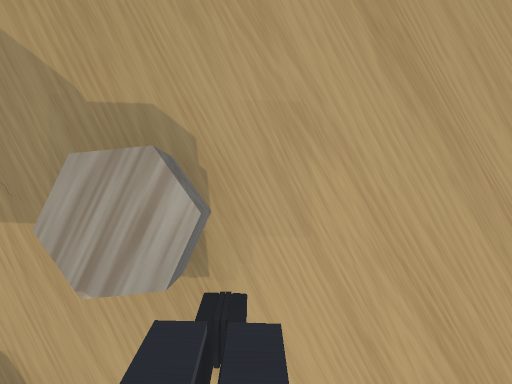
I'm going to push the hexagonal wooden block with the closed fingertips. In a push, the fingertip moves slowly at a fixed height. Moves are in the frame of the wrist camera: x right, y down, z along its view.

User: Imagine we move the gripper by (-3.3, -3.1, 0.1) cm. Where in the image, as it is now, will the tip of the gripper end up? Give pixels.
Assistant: (142, 236)

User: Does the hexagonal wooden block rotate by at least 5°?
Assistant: No.

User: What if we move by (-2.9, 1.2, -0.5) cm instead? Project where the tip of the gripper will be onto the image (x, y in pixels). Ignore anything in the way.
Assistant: (150, 349)

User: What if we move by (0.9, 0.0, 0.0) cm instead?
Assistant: (248, 313)

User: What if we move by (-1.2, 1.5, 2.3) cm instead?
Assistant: (204, 324)
